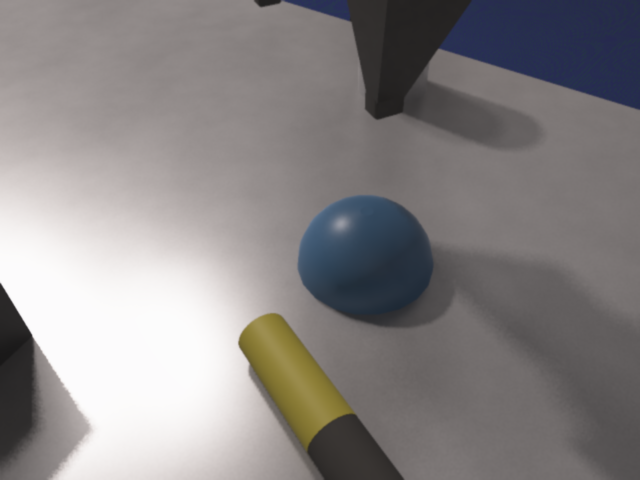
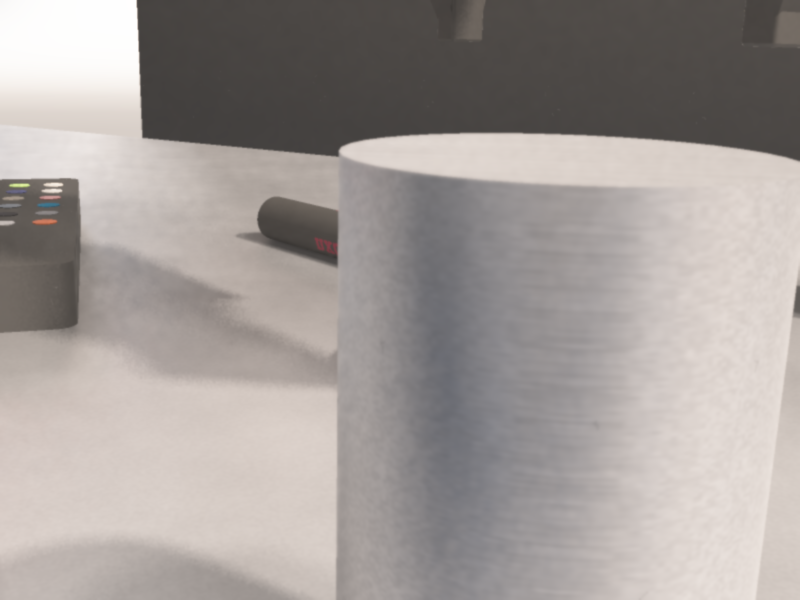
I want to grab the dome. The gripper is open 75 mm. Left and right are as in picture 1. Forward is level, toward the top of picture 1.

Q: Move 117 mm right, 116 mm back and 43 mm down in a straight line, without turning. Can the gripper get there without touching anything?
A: Yes.
